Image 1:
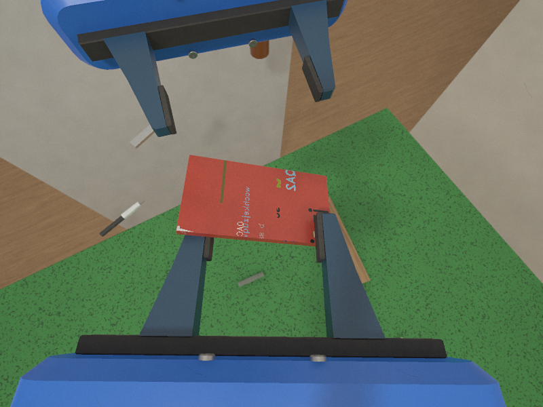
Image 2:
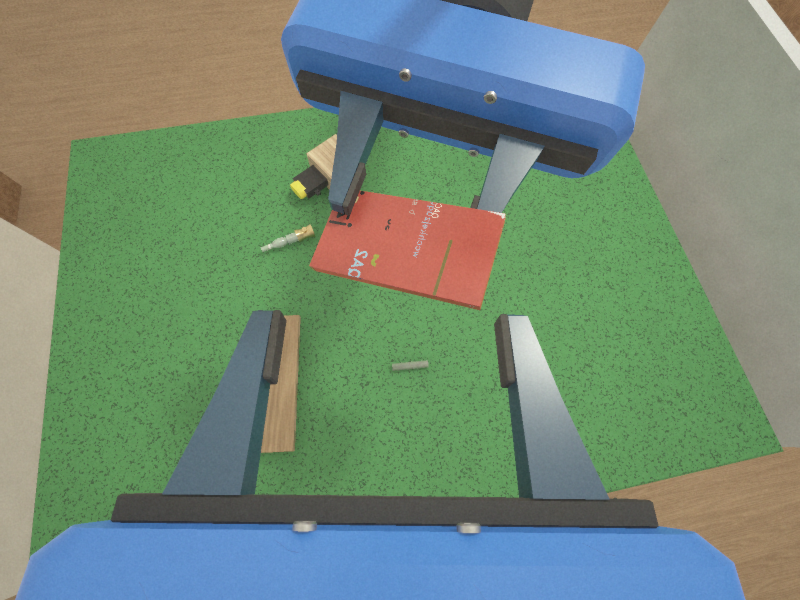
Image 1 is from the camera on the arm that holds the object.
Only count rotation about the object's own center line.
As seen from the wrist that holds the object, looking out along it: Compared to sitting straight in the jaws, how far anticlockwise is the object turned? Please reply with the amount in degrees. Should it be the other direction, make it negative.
-13.7

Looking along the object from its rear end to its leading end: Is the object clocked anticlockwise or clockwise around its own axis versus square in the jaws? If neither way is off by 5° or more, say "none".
clockwise

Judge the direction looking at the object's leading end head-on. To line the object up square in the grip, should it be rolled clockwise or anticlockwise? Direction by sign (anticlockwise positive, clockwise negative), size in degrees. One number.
-13.7
